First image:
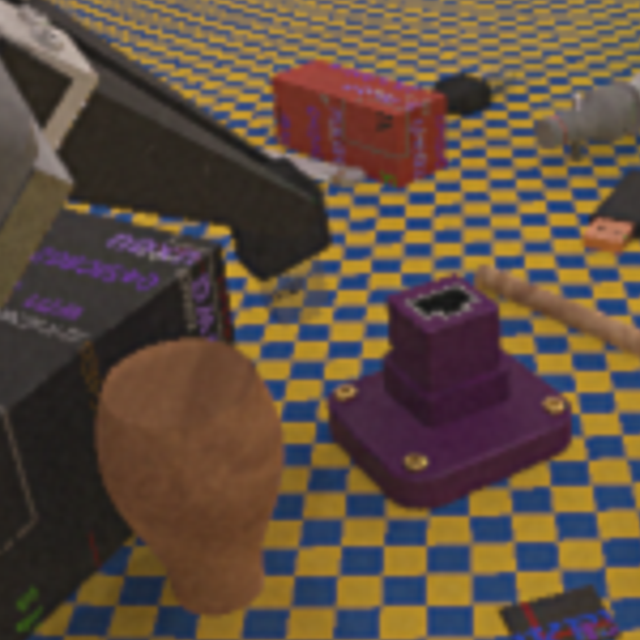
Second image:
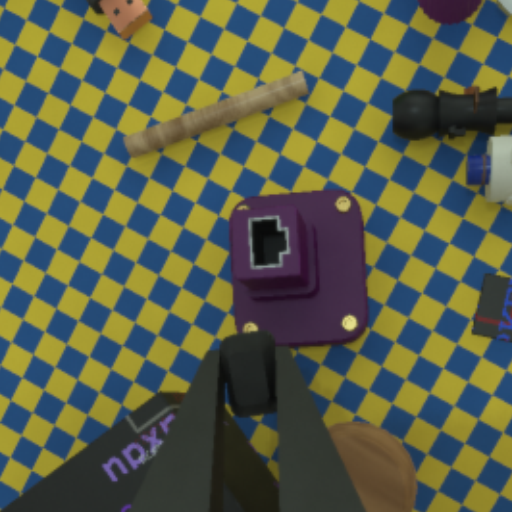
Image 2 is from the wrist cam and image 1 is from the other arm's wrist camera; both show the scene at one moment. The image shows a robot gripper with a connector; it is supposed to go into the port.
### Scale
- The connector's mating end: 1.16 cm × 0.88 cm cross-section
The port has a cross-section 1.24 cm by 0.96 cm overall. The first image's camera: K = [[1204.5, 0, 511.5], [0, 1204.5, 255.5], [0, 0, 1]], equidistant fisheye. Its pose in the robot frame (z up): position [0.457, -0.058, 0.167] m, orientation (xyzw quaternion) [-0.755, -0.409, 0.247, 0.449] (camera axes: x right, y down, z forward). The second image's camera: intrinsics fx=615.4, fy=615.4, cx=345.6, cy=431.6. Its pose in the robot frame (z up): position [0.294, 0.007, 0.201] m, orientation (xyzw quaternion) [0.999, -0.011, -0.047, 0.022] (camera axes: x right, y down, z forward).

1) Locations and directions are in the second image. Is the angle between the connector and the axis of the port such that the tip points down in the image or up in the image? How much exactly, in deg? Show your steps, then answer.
Tip at (259, 364)
30 mm back along its center line: (250, 376)
If it were straight, that would be at (226, 355)
The difference has a component of 21.2 px down in the image
At about 4.71 px/mm, that's 21.2 / 4.71 = 4.5 mm
Its upper end leans asin(4.5 / 30) = 9° that way, so its tip points up in the image
Answer: up, 9°

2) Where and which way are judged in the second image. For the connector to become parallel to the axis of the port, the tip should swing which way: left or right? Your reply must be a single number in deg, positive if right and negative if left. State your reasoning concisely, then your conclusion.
Tip at (259, 364)
30 mm back along its center line: (250, 376)
If it were straight, that would be at (226, 355)
The difference has a component of 22.8 px right
At about 4.59 px/mm, that's 22.8 / 4.59 = 5.0 mm
Its upper end leans asin(5.0 / 30) = 10° that way, so its tip points left
Answer: +10

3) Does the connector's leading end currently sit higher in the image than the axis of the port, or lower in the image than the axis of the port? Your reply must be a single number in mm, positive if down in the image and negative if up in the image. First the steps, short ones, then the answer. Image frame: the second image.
Tip at (259, 364), port at (265, 242)
Gap along the axis ≈ 9.1 mm
Pushed straight in, it lands at (267, 366)
Its miss has a component of 123.7 px down in the image
Scale that way ≈ 3.67 px/mm
Offset = 123.7 / 3.67 = 33.7 mm
Answer: +33.7

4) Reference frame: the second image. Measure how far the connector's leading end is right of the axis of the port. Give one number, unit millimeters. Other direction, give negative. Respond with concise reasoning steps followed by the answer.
Tip at (259, 364), port at (265, 242)
Gap along the axis ≈ 9.1 mm
Pushed straight in, it lands at (267, 366)
Its miss has a component of 1.1 px right
Scale that way ≈ 3.58 px/mm
Offset = 1.1 / 3.58 = 0.3 mm
Answer: +0.3
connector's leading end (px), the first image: (297, 307)
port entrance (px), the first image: (442, 300)
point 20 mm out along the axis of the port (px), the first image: (439, 219)
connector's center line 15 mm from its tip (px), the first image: (285, 251)
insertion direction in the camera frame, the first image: [0.01, 0.88, 0.47]
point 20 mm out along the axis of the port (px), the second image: (246, 220)
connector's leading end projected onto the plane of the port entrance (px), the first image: (301, 344)

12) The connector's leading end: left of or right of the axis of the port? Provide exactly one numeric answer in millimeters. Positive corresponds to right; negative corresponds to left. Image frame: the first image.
-30.8

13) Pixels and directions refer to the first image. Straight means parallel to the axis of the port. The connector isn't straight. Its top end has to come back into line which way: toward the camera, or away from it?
away

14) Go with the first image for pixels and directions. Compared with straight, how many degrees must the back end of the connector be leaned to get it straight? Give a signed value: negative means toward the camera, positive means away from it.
+12°
